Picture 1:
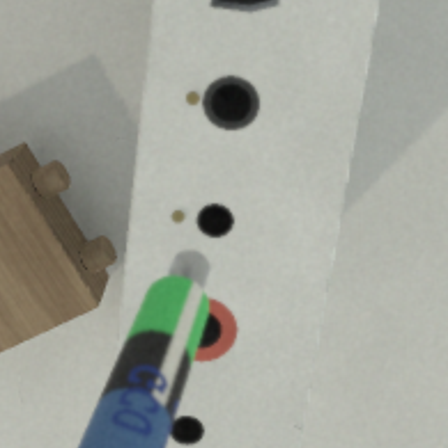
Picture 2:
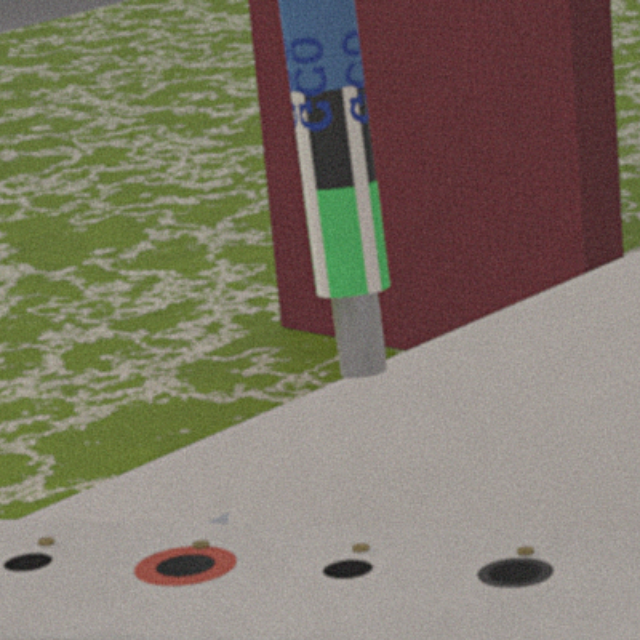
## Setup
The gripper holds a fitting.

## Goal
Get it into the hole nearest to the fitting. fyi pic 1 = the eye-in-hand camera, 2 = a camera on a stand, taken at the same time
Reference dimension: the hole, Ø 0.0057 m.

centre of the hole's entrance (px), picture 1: (215, 220)
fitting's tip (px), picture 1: (191, 265)
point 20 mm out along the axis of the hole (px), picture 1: (206, 282)
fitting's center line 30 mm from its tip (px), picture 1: (134, 415)
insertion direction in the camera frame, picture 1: [0.00, -0.30, 0.95]
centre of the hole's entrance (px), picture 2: (347, 569)
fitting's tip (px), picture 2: (364, 373)
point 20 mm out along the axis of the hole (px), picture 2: (331, 398)
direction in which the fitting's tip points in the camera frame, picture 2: [0.12, 0.96, 0.24]
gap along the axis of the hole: 22.2 mm
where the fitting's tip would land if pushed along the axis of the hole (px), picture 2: (381, 562)
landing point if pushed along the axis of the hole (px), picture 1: (203, 199)
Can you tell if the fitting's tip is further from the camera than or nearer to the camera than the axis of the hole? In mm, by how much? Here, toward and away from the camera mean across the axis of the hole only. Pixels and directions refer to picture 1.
nearer, 3.2 mm
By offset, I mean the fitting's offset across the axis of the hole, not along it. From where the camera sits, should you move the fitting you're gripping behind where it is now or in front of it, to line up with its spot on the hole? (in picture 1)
Behind
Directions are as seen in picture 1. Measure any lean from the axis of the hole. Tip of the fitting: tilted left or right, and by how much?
Right by 6°
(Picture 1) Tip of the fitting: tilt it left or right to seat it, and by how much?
Left by 6°
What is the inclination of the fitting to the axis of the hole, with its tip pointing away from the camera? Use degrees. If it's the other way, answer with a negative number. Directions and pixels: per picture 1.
-4
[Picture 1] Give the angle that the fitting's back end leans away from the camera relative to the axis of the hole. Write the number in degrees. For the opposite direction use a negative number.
4
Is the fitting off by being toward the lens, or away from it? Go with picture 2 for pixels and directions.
Away from the lens, 1.1 mm.
